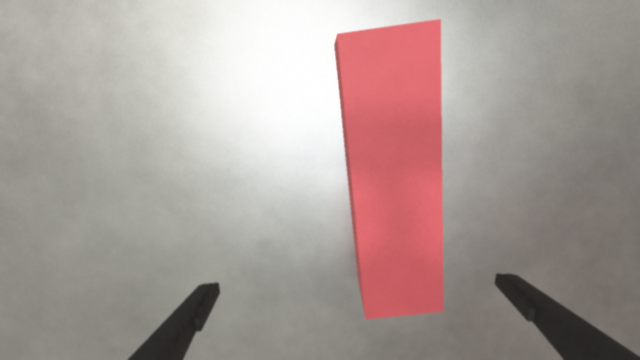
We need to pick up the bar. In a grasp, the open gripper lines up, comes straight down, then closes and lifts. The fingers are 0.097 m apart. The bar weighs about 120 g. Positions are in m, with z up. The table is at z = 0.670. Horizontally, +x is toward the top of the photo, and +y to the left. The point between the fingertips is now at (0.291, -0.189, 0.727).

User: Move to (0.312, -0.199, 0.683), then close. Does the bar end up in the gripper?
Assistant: Yes
